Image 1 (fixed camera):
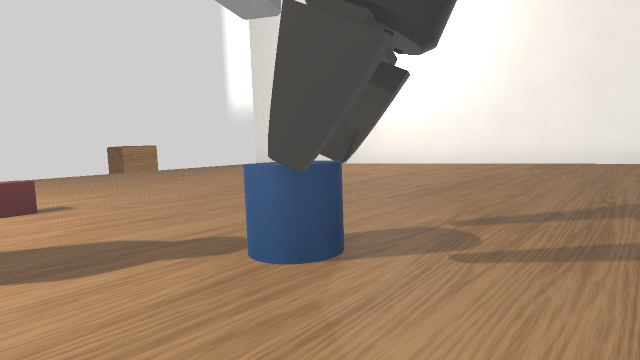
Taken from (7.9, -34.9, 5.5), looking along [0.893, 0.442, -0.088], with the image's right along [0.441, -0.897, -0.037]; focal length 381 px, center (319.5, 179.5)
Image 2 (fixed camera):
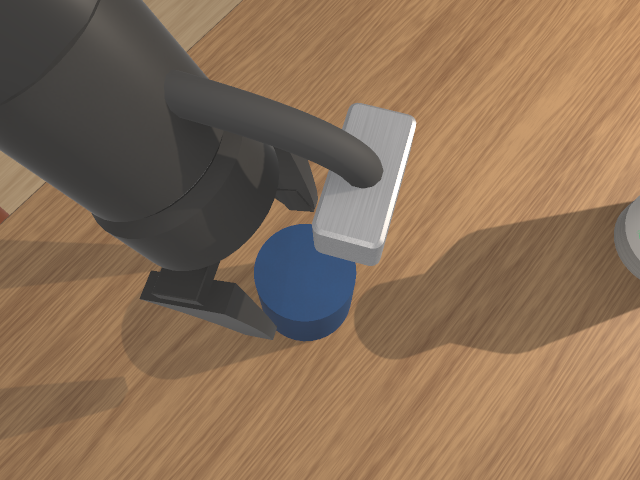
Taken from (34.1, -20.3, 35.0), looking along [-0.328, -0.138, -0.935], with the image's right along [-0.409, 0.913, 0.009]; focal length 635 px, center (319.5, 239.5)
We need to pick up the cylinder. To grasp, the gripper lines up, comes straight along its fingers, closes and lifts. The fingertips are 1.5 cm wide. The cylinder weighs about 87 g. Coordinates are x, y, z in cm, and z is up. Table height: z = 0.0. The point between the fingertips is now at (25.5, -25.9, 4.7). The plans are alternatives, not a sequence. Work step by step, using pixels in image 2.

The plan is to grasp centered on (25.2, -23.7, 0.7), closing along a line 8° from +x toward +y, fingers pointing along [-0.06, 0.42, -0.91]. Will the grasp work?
Open fingertips: (308, 353) and (339, 249)
Their height above the table: 0.7 cm
Way in: clear.
The fingers overlap it by 4.8 cm from their tips.
Width at the pads: 5.0 cm
Once gripped, the pads press on it head-on.
Weight: about 87 g
Center of mass: (305, 284)
The pads can hold that.
Answer: Yes.

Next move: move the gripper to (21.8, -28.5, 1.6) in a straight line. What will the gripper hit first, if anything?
Path of the gripper's tip: (283, 265) to (271, 208)
Height above the table: 4.7 cm to 1.6 cm
After 1.0 cm, a finger hits the cylinder at (274, 312).
Answer: The cylinder

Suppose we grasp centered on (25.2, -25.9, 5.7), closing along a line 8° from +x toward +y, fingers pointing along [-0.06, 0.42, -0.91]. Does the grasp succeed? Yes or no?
Open fingertips: (265, 313) and (303, 198)
Their height above the table: 5.7 cm
Way in: clear.
Between the pads: nothing. They close 0.8 cm short of it.
Answer: No
